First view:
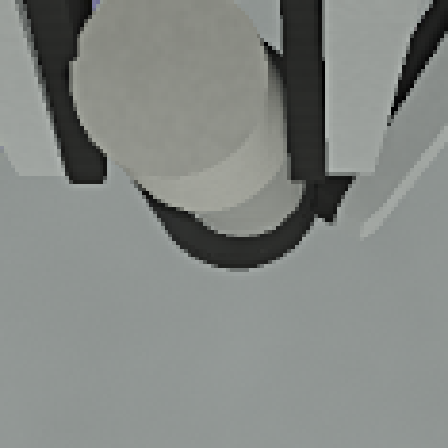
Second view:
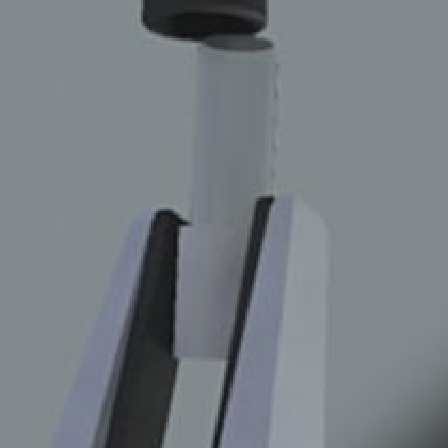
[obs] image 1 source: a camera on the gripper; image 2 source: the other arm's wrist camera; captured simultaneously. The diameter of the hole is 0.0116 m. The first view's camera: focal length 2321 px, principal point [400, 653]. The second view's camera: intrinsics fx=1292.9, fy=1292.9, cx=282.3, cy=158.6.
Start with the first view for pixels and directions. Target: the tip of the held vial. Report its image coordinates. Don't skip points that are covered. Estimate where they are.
[243, 172]
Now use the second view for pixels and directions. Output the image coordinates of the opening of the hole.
[204, 26]
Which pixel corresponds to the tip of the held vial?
[238, 43]
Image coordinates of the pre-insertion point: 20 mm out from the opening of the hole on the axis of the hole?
[202, 194]
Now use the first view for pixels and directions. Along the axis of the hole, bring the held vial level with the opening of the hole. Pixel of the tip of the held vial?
[244, 176]
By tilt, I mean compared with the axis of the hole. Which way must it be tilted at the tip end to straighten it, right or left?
left
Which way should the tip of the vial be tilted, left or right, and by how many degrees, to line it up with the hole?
Left, 3.2 degrees
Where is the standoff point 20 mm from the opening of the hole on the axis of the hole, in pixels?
[191, 69]
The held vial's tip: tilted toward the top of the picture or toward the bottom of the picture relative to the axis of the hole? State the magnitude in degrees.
Up, 1.0 degrees
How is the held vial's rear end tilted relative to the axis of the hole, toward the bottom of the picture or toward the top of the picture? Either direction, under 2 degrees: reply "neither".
neither
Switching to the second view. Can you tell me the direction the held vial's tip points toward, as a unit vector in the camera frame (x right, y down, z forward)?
[0.04, -0.99, 0.14]
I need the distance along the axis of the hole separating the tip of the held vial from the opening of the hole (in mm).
1.6 mm
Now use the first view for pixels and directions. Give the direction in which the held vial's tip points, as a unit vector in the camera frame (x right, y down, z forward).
[0.05, -0.06, 1.00]
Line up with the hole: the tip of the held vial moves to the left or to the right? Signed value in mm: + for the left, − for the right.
2.3
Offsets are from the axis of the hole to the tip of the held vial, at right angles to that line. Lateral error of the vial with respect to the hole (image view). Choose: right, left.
Right
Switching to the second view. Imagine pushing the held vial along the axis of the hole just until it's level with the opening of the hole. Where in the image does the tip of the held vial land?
[238, 30]
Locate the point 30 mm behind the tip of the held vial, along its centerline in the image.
[227, 297]
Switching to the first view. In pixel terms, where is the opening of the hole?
[214, 125]
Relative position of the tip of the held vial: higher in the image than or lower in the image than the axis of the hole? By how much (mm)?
Lower, 3.8 mm
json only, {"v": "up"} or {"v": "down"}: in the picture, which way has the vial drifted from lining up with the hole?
{"v": "down"}
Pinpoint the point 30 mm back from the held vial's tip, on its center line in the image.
[186, 99]
